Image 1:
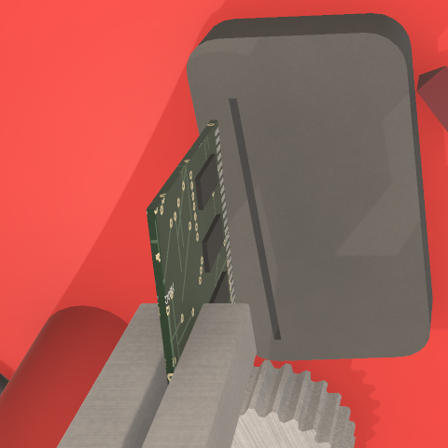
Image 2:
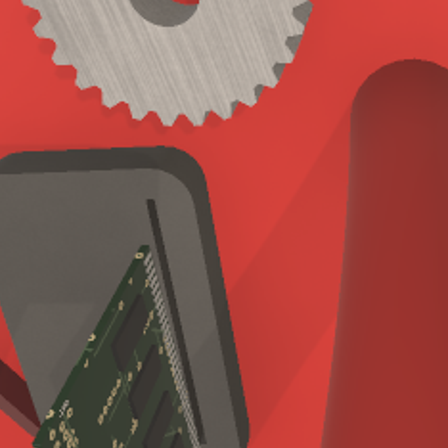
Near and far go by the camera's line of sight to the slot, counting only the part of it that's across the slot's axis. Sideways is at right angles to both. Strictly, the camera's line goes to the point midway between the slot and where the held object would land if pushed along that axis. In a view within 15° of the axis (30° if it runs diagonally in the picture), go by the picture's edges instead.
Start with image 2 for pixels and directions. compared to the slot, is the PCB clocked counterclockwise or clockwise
clockwise

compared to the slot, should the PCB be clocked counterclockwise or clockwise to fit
counterclockwise

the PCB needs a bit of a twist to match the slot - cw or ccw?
ccw

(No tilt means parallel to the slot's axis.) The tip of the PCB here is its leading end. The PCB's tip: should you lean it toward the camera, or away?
away

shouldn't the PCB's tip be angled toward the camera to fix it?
no

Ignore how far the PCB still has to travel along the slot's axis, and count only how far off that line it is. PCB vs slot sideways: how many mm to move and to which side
2.7 mm, left

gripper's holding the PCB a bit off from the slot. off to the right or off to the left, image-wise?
to the right

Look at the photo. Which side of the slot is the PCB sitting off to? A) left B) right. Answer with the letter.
B

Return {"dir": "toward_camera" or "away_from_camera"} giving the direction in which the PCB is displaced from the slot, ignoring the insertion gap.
{"dir": "toward_camera"}

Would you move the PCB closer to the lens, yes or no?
No

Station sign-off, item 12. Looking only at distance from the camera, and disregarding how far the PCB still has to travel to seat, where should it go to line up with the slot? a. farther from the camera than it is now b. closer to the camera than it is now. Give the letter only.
a
